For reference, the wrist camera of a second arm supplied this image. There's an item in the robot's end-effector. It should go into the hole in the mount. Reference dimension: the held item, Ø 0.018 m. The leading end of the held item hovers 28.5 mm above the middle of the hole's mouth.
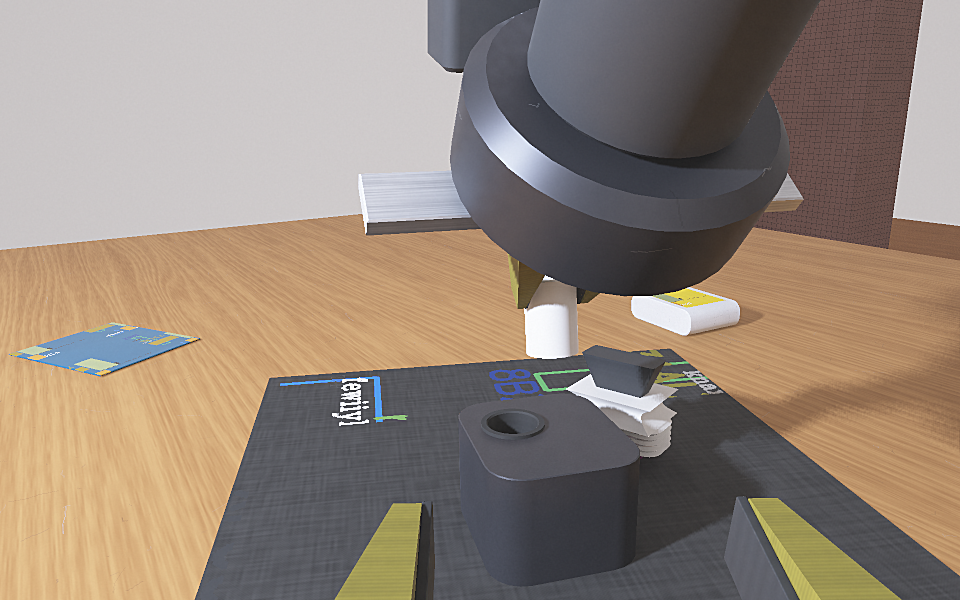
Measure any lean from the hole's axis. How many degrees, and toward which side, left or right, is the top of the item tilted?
3 degrees, left

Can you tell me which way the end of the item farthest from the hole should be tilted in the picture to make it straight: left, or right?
Right

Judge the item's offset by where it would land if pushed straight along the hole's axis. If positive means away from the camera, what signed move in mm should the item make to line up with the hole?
+3.8 mm

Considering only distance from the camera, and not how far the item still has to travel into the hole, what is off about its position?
It is too close to the camera
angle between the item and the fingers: 47°
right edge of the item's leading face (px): (578, 351)
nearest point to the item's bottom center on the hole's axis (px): (512, 348)

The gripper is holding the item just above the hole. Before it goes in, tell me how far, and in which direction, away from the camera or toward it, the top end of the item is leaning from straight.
6 degrees, away from the camera

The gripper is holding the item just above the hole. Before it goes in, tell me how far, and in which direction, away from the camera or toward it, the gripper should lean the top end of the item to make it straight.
6 degrees, toward the camera
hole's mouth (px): (512, 421)
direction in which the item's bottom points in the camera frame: [0.06, 0.99, 0.16]
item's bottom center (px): (552, 352)
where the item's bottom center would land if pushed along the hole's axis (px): (551, 427)
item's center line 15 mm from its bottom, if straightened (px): (553, 310)
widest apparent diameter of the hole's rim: 50 px
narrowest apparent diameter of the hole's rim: 22 px
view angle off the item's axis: 76°

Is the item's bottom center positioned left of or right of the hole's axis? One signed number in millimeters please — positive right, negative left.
14.1
